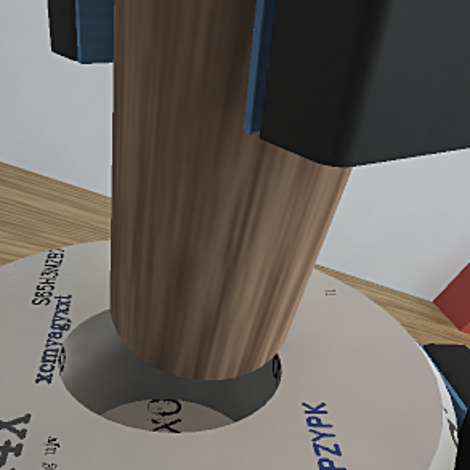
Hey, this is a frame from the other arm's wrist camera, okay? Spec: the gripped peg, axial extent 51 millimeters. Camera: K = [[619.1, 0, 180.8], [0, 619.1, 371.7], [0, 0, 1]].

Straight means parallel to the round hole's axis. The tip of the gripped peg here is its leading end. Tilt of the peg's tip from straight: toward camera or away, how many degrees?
Away, 18°

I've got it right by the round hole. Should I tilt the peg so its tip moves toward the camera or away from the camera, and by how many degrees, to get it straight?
Tip toward the camera, 18°

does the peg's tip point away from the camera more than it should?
yes

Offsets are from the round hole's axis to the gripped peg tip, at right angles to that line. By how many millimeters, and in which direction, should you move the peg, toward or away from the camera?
6 mm toward the camera

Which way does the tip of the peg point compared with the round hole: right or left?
Left

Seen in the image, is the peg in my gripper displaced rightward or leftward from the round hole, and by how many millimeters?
Rightward, 3 mm

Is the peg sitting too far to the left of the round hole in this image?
No
